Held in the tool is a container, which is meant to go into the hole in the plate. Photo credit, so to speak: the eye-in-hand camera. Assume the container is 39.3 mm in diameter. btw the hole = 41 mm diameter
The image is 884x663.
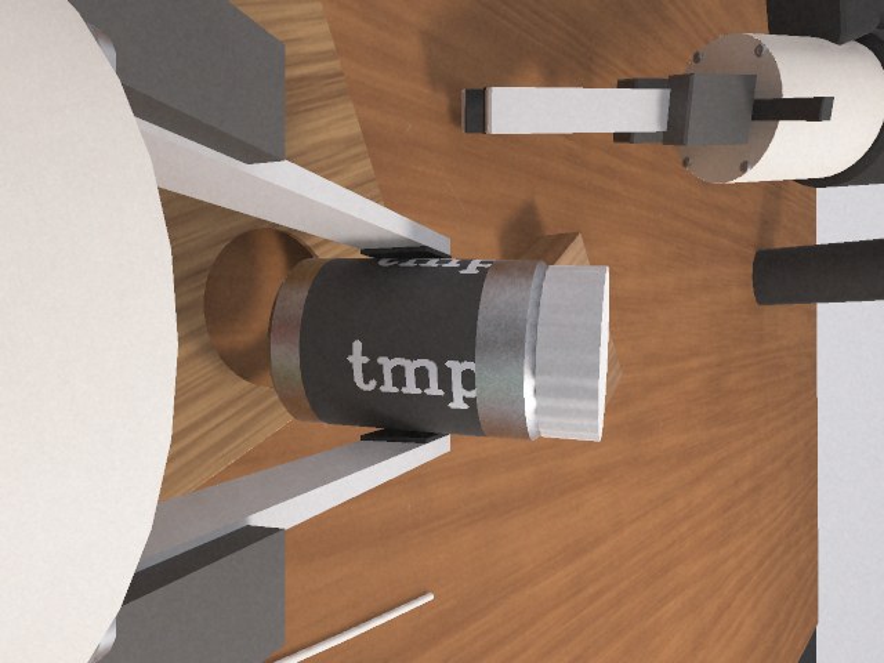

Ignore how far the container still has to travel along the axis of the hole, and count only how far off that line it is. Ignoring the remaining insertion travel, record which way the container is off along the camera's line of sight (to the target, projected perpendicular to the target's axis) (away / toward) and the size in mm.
Toward, 3 mm
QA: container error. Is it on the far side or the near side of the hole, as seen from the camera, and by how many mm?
Near side, 3 mm
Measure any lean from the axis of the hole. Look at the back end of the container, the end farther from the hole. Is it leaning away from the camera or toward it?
Away
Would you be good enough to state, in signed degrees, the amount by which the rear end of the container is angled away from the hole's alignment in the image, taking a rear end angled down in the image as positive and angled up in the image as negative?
+4°
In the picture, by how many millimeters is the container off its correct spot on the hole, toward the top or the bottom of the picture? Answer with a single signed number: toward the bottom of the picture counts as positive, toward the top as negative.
+8 mm
